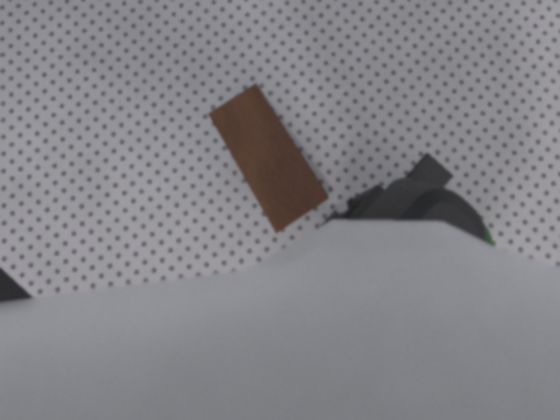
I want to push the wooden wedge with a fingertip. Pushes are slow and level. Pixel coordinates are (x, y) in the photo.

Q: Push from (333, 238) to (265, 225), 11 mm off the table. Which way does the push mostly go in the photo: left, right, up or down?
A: left

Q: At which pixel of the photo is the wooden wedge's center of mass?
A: (275, 168)

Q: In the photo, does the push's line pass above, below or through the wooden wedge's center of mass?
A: Below it

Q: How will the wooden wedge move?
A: It slides, and turns clockwise by about 25° (seen from above).
